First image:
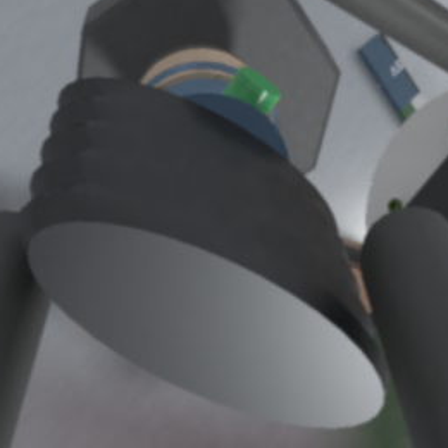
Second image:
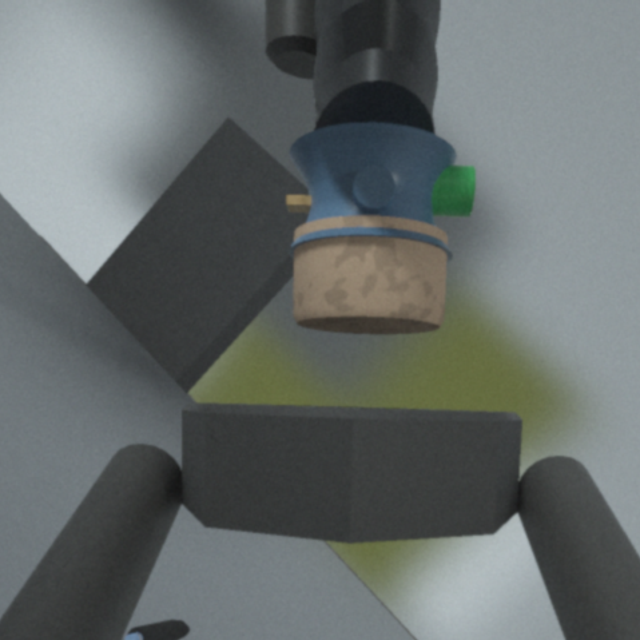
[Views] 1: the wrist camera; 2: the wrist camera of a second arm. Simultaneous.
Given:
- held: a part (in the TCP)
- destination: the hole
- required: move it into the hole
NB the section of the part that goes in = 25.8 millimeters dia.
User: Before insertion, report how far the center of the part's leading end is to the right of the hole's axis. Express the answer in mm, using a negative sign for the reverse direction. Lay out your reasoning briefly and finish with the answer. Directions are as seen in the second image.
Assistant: Tip at [368, 326], hole at [346, 407]
Gap along the axis ≈ 13.9 mm
Pushed straight in, it lands at [365, 407]
Its miss has a component of 19.2 px to the right
Scale that way ≈ 5.81 px/mm
Offset = 19.2 / 5.81 = 3.3 mm
Final answer: 3.3
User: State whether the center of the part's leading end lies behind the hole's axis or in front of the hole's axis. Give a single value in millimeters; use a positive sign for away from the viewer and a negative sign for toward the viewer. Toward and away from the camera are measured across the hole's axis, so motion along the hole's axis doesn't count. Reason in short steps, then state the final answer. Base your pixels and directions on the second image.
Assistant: The second image: tip at [368, 326], hole at [346, 407]
The first image: tip at [200, 112], hole at [198, 106]
Let g be the gap along the axis, d the offset away from the second image's camera, and s the offset to the right in the second image
s ≈ 3.3 mm
In the second image it looks 13.9 mm out along the axis: 1.0 g = 13.9
In the first image it looks 0.3 mm across the axis (right is positive): -0.79 d + 0.61 s = 0.3
Solving: g = 13.9 mm, d = 2.2 mm
Final answer: 2.2
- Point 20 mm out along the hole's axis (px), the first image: [201, 144]
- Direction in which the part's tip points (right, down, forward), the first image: [-0.05, -0.50, 0.87]
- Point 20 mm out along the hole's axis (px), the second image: [349, 286]
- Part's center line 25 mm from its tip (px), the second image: [372, 173]
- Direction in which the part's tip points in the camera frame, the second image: [-0.03, 0.99, 0.11]
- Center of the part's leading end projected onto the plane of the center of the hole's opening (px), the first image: [198, 87]
